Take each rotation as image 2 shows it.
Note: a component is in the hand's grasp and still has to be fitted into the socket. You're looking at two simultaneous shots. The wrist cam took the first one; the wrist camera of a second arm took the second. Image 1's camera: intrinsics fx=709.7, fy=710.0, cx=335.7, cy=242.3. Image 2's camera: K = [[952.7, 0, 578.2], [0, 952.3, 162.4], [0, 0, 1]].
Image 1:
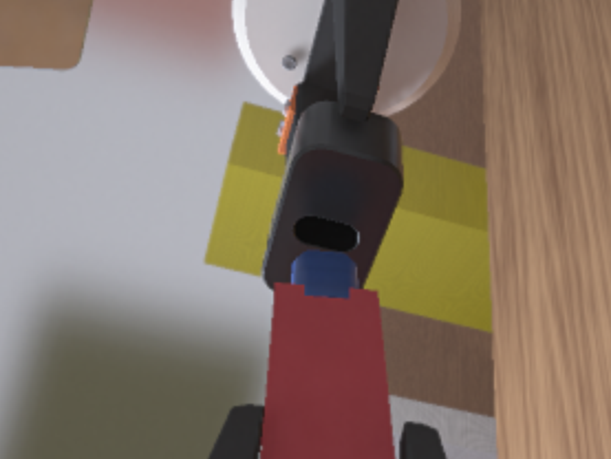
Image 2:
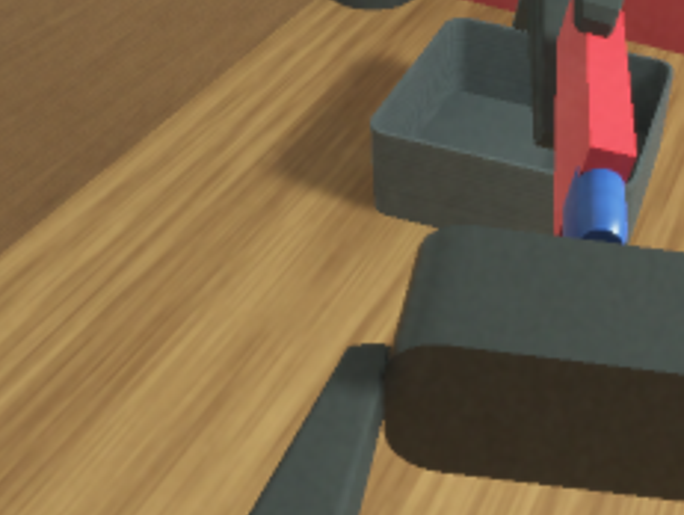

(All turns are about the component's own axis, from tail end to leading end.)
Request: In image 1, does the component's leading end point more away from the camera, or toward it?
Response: away

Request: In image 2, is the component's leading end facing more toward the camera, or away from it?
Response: toward
